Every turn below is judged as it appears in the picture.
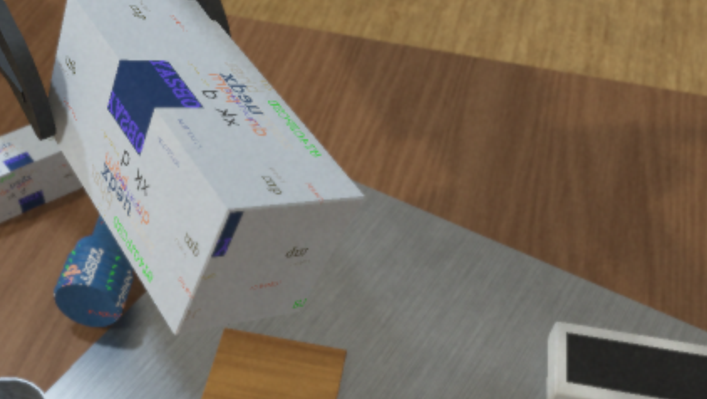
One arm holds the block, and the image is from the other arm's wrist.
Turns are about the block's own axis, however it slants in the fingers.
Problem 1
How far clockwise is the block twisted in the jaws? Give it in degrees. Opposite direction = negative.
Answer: 23
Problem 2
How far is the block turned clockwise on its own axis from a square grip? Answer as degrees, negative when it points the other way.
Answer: 23
